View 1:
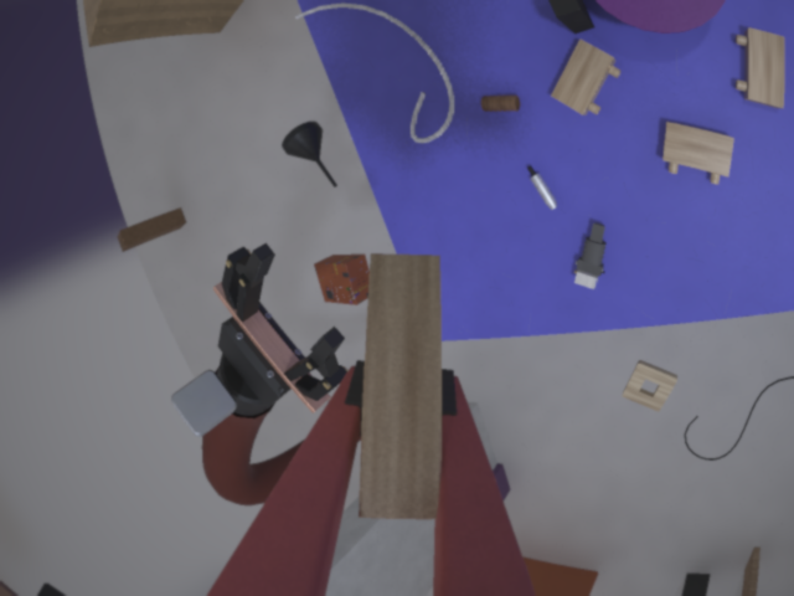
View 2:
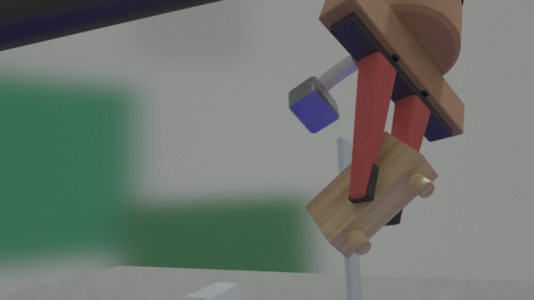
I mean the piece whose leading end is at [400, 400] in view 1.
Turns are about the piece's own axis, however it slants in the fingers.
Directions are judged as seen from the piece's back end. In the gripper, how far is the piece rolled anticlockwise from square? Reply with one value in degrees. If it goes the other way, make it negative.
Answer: 5
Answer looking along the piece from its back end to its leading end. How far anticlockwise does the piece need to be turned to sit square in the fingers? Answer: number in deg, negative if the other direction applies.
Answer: -5
